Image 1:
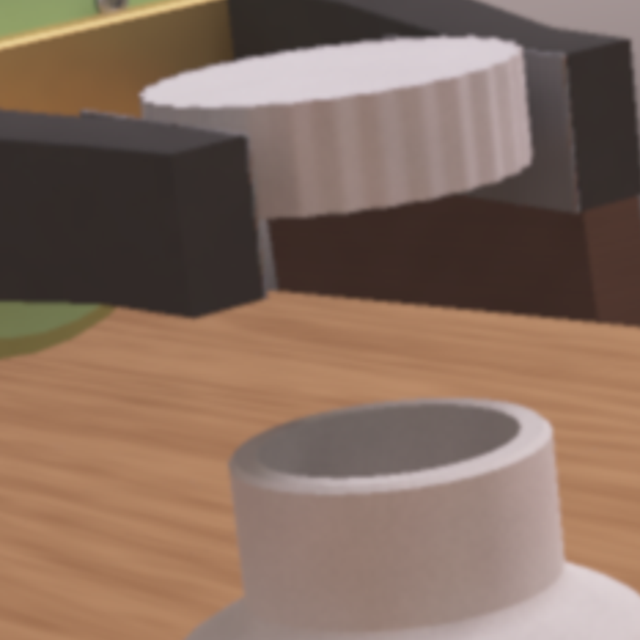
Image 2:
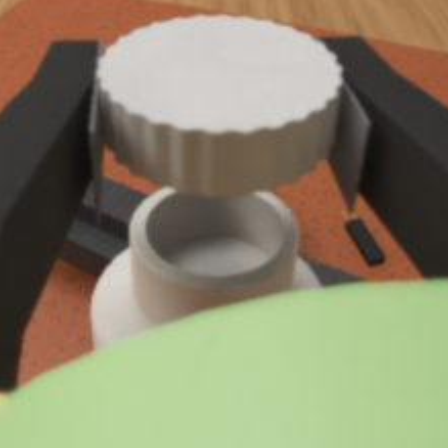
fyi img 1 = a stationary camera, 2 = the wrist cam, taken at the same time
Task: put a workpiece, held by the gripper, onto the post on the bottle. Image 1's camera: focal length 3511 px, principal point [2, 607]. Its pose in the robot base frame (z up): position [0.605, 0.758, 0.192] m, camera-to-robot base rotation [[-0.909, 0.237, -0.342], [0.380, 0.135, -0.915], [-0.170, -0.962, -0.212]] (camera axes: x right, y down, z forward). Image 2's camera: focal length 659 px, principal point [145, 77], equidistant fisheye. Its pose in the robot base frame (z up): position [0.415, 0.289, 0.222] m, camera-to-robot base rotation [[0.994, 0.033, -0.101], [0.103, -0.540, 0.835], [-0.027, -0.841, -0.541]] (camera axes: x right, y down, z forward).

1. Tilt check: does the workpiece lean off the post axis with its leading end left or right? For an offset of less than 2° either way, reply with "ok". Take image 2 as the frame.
ok
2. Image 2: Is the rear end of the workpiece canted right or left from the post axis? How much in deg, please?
left, 1°
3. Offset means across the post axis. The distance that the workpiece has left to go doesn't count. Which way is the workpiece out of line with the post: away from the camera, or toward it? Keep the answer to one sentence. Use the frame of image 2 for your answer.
It is out of line toward the camera.
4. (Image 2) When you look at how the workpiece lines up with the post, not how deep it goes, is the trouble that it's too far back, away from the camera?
No
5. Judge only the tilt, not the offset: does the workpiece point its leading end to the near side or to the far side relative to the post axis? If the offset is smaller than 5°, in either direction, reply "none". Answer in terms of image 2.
none
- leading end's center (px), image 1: [341, 180]
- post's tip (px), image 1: [388, 440]
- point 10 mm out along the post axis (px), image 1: [379, 358]
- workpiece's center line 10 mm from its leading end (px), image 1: [331, 95]
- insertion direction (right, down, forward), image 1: [0.14, 0.95, 0.29]
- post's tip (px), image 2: [215, 226]
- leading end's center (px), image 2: [218, 123]
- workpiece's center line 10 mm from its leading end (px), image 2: [219, 77]
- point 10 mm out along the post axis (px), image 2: [217, 191]
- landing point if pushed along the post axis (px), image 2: [212, 243]
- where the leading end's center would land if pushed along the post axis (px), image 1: [368, 430]
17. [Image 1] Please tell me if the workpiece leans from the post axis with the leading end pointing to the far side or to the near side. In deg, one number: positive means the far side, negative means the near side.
-1
